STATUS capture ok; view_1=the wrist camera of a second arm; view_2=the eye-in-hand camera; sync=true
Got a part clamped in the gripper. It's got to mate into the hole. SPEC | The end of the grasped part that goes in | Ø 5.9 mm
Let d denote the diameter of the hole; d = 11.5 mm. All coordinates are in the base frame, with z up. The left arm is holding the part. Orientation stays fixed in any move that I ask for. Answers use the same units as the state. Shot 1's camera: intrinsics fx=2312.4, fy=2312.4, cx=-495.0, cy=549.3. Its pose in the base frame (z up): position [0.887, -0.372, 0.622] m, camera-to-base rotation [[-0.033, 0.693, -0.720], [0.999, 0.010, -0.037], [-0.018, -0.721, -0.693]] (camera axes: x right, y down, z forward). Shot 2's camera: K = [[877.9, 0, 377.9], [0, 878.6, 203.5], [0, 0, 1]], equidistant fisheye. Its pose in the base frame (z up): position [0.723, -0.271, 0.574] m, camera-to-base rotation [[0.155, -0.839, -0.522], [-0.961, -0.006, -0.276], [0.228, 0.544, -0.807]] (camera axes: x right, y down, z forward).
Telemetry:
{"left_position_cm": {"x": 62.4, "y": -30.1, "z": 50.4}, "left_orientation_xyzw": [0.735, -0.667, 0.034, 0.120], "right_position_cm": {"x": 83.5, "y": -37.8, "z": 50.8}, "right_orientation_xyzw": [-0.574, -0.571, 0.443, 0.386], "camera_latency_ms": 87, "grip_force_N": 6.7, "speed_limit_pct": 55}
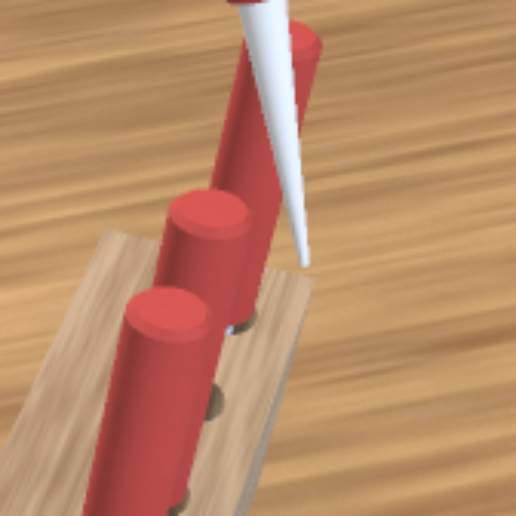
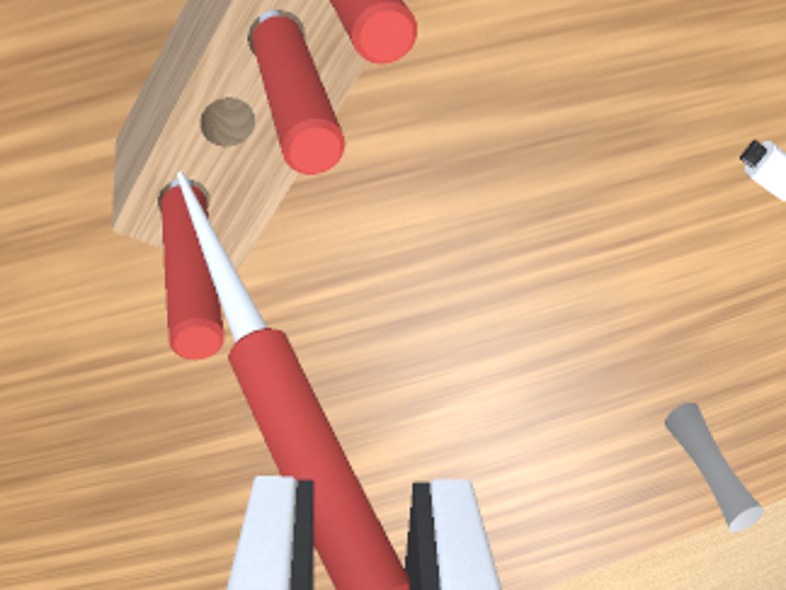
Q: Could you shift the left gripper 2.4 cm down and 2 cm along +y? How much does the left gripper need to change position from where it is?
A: {"x": 0.0, "y": 2.0, "z": -2.4}
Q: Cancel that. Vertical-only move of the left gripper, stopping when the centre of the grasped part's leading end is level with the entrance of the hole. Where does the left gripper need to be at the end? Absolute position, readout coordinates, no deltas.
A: {"x": 62.4, "y": -30.1, "z": 48.0}
